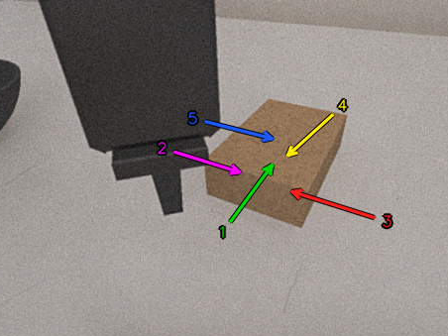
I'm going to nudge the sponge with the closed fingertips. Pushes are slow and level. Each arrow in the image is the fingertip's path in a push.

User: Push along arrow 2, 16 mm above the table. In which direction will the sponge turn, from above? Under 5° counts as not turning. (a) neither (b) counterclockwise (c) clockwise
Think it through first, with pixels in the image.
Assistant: The push goes from (174, 152) to (239, 172).
In the image, it goes mostly right.
The center of mass is at (282, 151).
The push's line passes below the center of mass.
Pushing right, below the center of mass, turns it counterclockwise.
Answer: b
